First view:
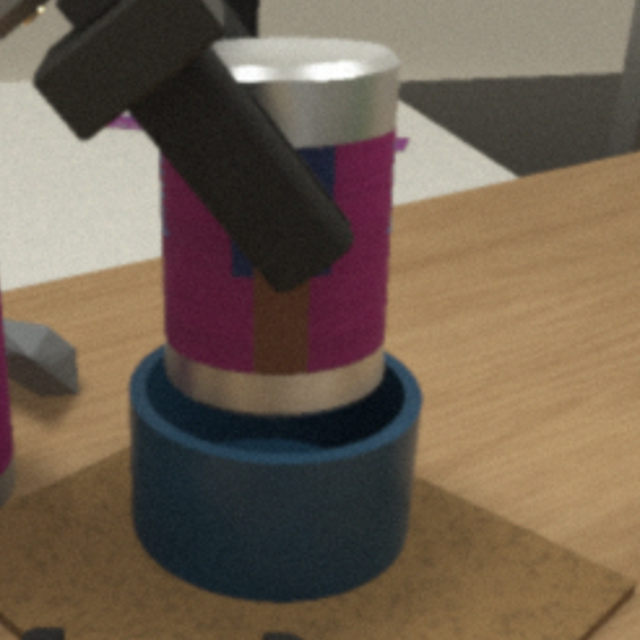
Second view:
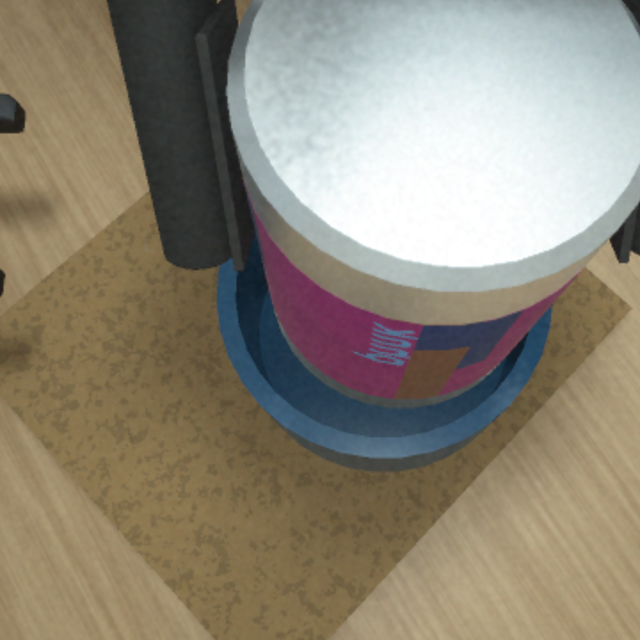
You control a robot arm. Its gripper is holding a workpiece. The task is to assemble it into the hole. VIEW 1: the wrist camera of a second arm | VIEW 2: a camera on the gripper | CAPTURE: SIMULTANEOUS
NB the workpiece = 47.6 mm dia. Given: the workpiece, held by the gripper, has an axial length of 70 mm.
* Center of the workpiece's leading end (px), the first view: (273, 373)
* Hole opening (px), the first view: (274, 384)
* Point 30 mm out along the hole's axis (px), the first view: (279, 257)
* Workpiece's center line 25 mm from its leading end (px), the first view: (274, 266)
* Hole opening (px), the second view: (385, 286)
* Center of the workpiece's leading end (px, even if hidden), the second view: (399, 284)
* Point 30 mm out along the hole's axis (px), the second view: (387, 228)
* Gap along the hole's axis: 1 mm
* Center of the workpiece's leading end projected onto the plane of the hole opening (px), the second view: (399, 286)
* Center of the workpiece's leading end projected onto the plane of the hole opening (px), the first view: (273, 379)

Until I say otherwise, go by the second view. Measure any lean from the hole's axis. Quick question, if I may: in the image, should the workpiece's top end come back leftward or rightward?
It should come back 3.2° leftward.

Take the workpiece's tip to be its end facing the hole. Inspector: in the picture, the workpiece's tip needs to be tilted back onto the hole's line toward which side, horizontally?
Right

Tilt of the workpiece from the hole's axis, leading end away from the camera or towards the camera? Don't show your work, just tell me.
Towards

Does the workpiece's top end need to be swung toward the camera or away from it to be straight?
The top end needs to be swung toward the camera.

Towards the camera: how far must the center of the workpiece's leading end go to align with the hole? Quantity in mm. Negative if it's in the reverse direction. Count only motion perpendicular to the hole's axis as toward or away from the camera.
0
